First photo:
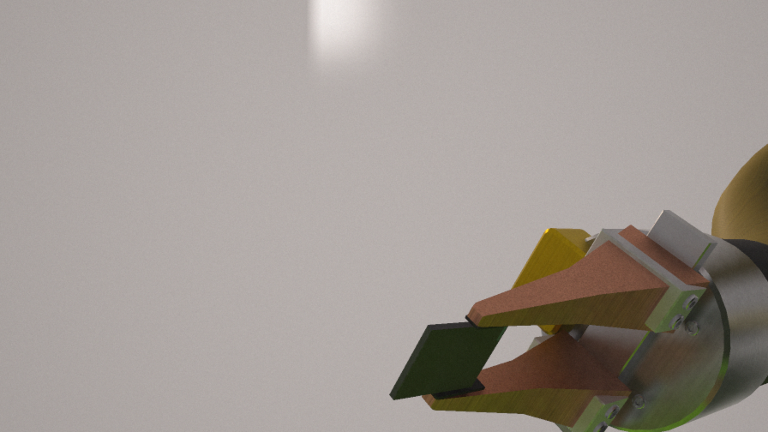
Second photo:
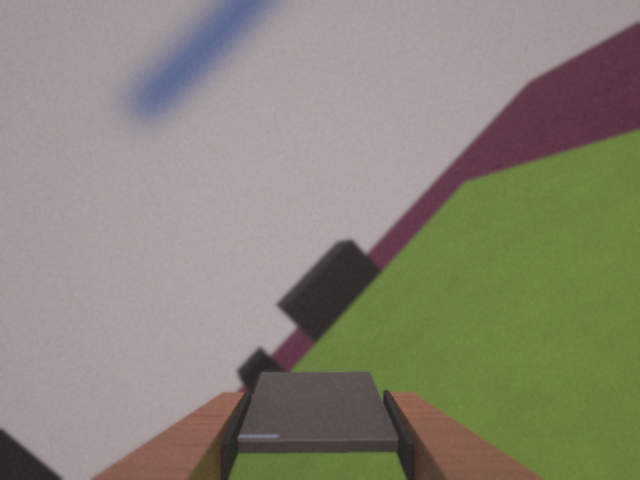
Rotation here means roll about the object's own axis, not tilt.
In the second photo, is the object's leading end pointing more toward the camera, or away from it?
Away
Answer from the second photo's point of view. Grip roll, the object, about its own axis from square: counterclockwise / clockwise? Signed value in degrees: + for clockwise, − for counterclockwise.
0
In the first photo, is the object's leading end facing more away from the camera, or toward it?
Toward
